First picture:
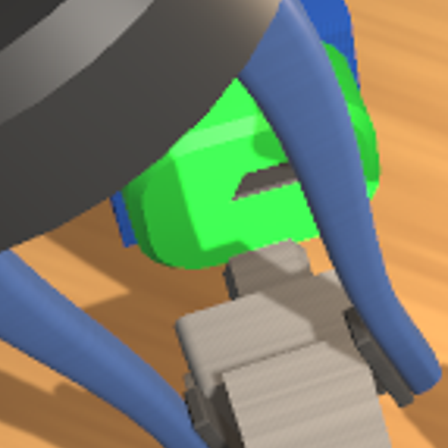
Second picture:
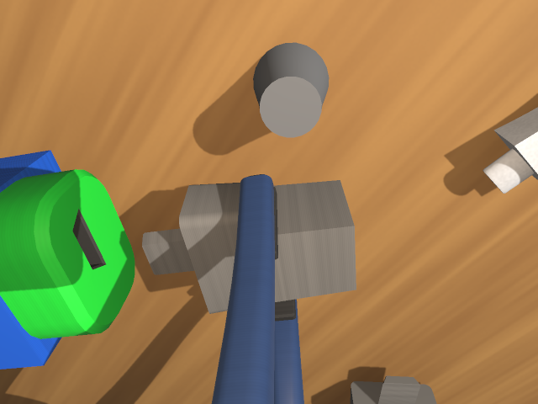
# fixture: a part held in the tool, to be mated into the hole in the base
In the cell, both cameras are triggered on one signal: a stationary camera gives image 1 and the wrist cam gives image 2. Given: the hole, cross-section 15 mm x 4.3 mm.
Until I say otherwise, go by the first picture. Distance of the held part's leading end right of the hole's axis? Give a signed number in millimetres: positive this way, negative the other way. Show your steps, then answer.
Tip at (261, 252), hole at (281, 175)
Gap along the axis ≈ 12.5 mm
Pushed straight in, it lands at (240, 192)
Its miss has a component of 45.2 px left
Scale that way ≈ 6.77 px/mm
Offset = 45.2 / 6.77 = 6.7 mm
Answer: -6.7

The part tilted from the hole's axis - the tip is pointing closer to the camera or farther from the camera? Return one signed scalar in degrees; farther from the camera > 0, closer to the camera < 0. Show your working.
If it were straight, the part would be seen about 50° from end-on
It's seen about 52° from end-on
Its rear end leans 52 - 50 = 2° farther from the camera, so its tip points closer to the camera
Answer: -2

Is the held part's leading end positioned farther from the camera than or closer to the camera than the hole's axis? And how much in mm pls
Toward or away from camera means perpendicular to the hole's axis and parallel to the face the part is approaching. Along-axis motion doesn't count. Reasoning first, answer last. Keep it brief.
The first picture: tip at (261, 252), hole at (281, 175)
The second picture: tip at (149, 256), hole at (88, 244)
Let g be the gap along the axis, d the offset away from the first picture's camera, and s the offset to the right in the first picture
s ≈ -6.7 mm
In the first picture it looks 9.7 mm out along the axis: 0.75 g + 0.66 d + 0.01 s = 9.7
In the second picture it looks 4.9 mm across the axis (down is positive): -0.63 d - 0.78 s = 4.9
Solving: g = 12.6 mm, d = 0.5 mm
Answer: 0.5 mm farther

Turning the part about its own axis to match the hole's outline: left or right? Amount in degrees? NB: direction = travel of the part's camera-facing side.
4° right
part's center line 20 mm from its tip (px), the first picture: (293, 359)
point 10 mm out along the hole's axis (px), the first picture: (299, 222)
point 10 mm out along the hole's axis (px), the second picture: (128, 239)
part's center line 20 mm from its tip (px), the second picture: (231, 247)
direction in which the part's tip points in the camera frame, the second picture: [-0.99, 0.12, 0.07]
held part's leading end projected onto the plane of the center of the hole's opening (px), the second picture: (101, 262)
